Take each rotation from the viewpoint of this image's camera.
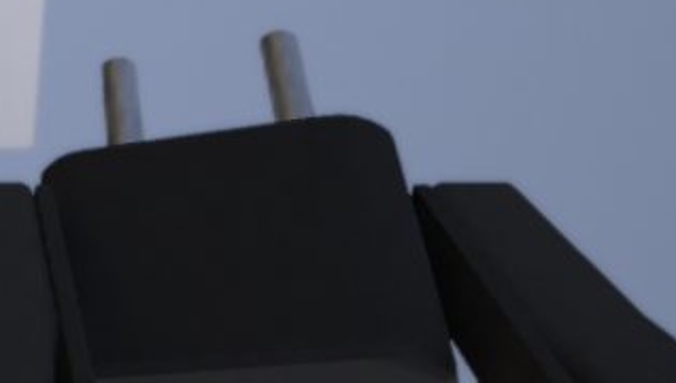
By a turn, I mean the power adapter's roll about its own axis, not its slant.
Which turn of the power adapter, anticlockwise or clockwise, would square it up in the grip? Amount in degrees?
23 deg clockwise
